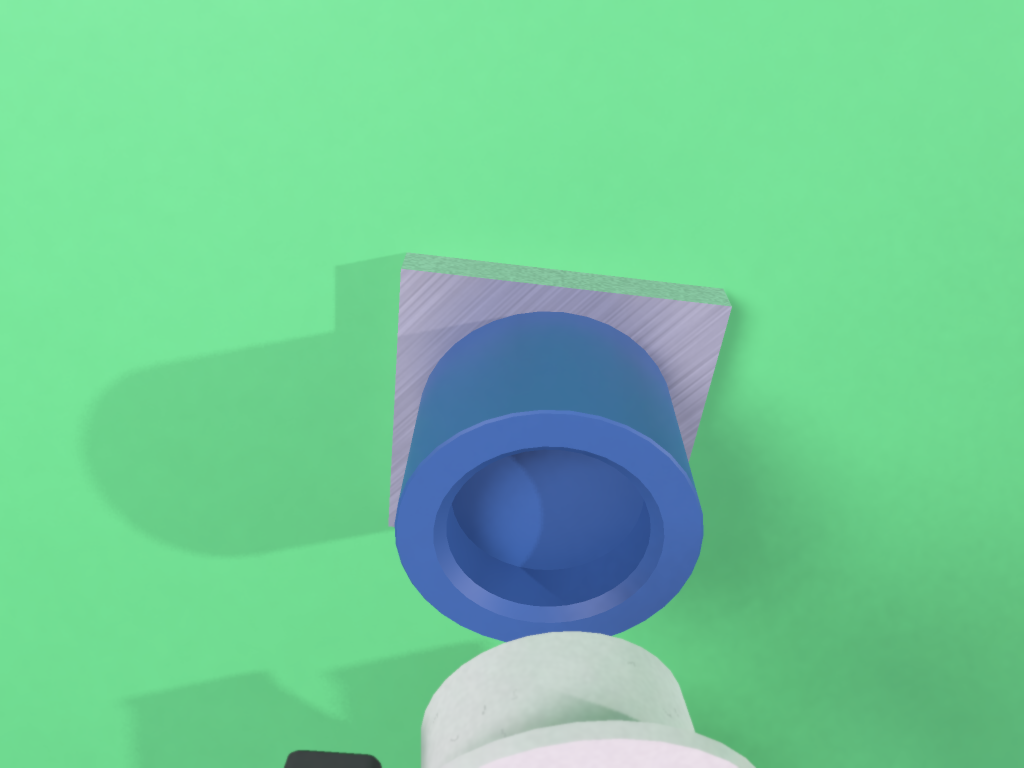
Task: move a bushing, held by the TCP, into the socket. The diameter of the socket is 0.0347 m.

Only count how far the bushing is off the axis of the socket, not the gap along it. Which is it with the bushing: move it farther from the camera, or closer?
Move it farther from the camera, 5.5 mm.
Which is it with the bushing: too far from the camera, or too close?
Too close to the camera, 5.5 mm.
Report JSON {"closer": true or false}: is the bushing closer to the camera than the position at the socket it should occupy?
{"closer": true}
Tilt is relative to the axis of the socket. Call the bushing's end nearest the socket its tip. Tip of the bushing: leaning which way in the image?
Left
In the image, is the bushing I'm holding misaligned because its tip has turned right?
No
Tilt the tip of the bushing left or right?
Right
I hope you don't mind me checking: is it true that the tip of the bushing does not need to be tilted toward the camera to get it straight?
No
